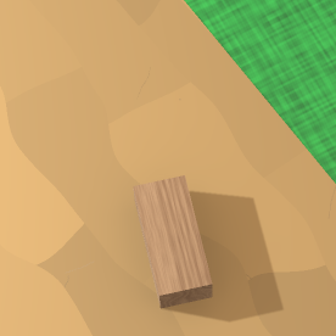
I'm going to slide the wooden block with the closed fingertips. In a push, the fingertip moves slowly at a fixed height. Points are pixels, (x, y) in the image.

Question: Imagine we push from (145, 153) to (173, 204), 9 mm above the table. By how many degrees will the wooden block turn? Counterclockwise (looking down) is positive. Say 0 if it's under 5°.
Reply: -16
